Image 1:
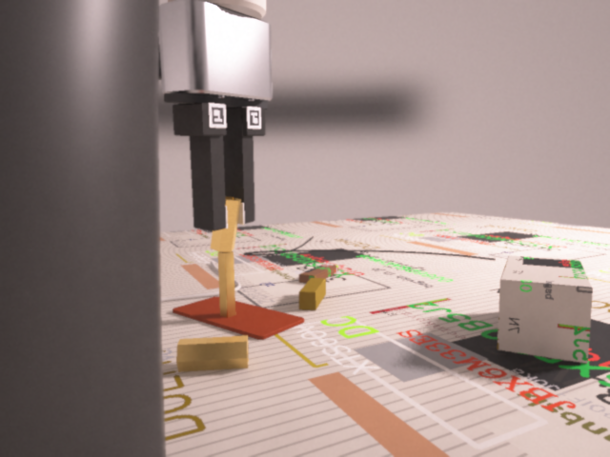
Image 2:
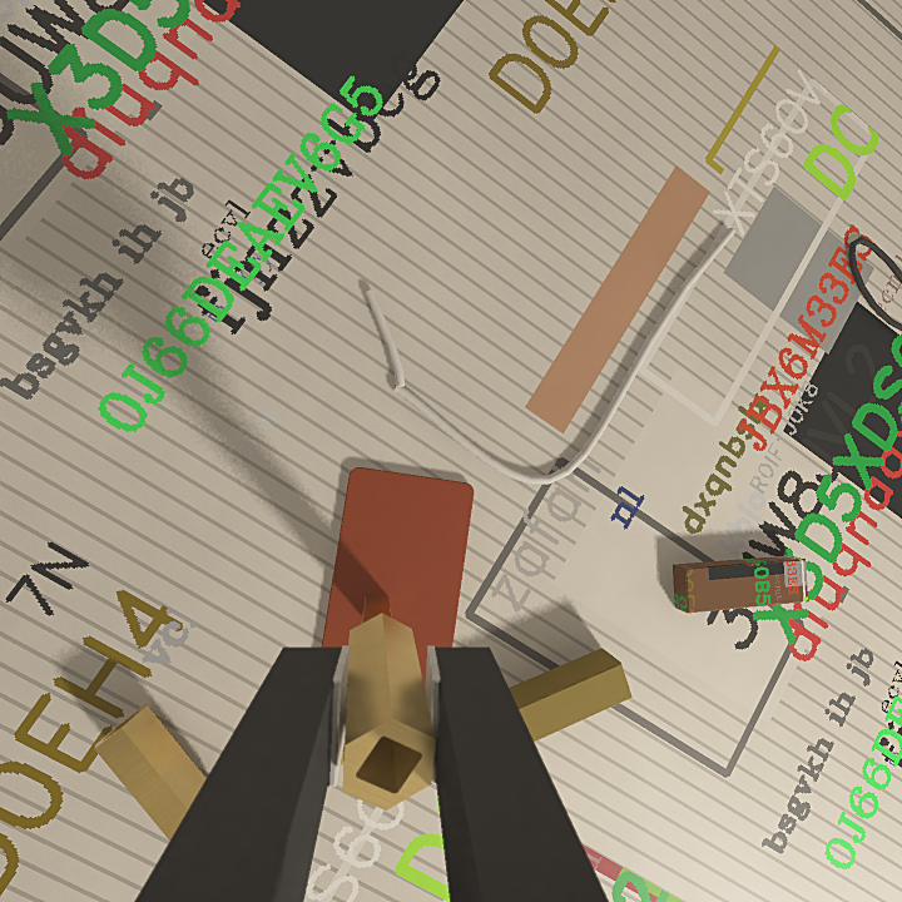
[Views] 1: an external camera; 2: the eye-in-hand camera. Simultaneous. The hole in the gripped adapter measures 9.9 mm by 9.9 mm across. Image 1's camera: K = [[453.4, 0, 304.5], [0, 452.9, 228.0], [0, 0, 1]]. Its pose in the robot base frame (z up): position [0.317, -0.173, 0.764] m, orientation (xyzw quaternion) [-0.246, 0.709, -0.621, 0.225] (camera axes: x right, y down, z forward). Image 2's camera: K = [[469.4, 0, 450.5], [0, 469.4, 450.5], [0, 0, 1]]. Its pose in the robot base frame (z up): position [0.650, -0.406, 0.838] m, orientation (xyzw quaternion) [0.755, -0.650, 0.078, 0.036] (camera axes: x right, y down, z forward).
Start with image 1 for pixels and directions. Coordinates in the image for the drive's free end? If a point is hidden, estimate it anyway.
(225, 252)

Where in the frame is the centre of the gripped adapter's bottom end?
(222, 249)

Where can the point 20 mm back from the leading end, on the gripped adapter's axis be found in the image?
(225, 225)

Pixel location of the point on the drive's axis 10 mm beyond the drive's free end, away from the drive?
(225, 239)

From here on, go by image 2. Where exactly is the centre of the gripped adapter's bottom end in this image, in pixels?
(380, 645)

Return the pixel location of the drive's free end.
(376, 658)

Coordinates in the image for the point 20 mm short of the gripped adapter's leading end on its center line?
(383, 690)

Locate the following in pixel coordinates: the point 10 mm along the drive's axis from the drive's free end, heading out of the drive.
(377, 673)

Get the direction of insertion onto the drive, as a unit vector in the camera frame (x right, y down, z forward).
[-0.17, 0.05, 0.99]

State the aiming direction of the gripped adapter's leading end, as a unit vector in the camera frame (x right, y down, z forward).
[-0.19, -0.15, 0.97]

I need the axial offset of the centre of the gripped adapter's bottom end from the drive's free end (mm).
2

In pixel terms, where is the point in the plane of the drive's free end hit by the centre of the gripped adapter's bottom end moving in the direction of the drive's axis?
(379, 643)

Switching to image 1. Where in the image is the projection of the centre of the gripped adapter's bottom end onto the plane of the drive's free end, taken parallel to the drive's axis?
(222, 251)

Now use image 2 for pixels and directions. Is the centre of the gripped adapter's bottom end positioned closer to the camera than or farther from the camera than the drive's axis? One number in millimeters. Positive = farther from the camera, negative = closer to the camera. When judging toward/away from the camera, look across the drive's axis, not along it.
-4

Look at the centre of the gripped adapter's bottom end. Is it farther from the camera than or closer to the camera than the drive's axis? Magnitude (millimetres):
4 mm closer

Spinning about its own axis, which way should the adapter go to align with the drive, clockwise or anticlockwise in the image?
It should go anticlockwise.

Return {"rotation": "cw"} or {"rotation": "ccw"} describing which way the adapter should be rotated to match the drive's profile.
{"rotation": "ccw"}

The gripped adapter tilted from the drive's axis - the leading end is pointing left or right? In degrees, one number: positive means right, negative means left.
-1.1

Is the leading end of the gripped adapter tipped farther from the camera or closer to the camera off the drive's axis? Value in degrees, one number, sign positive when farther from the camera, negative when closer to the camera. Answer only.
-11.2

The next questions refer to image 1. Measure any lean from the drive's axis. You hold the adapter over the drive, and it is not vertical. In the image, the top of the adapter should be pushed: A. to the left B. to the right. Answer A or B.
A

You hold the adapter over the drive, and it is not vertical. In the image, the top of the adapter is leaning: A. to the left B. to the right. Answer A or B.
B
